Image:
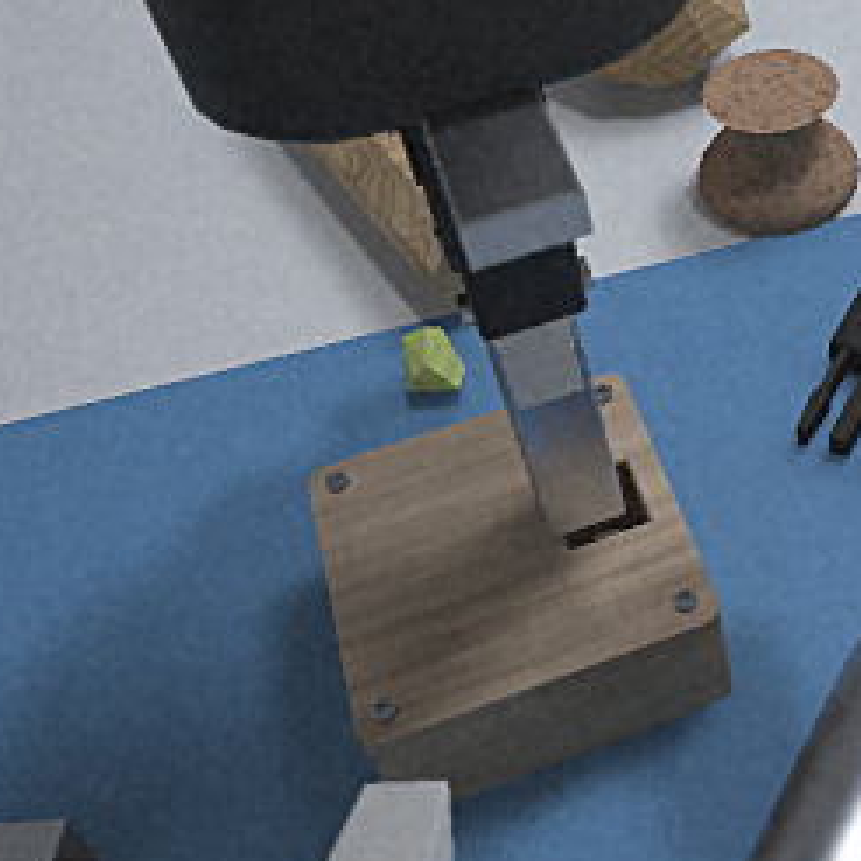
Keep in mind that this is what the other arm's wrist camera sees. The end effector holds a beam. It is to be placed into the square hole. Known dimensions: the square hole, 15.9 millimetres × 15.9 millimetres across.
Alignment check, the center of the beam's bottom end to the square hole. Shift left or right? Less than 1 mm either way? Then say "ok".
right

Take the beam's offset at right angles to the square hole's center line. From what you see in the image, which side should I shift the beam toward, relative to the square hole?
The right
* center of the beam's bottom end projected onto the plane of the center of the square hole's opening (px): [582, 509]
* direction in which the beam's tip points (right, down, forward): [0.08, 0.68, 0.73]
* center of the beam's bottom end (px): [578, 495]
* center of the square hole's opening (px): [598, 502]
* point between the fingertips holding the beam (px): [530, 341]

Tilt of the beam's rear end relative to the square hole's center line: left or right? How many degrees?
0°
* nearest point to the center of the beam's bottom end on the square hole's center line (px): [594, 489]

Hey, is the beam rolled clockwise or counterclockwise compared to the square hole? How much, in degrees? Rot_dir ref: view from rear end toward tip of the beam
0°
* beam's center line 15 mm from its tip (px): [563, 445]
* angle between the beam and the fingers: 0°

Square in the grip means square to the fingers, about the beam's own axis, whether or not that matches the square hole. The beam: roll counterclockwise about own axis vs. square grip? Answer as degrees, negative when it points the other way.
0
